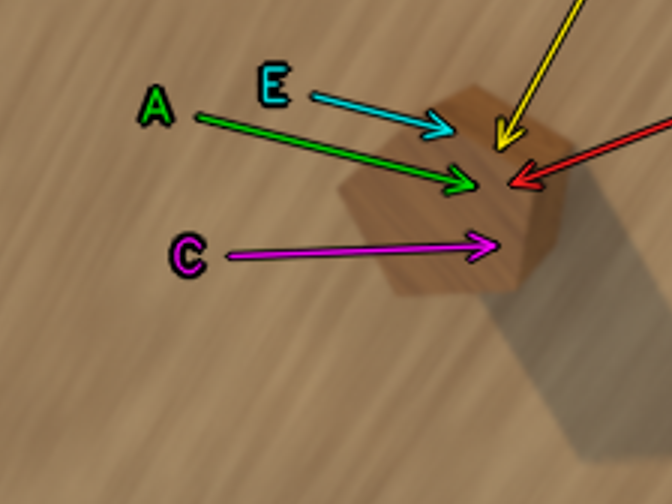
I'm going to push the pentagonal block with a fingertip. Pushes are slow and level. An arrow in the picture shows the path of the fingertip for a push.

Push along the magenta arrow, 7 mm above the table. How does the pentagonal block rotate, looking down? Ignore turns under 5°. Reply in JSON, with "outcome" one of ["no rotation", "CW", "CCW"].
{"outcome": "CCW"}
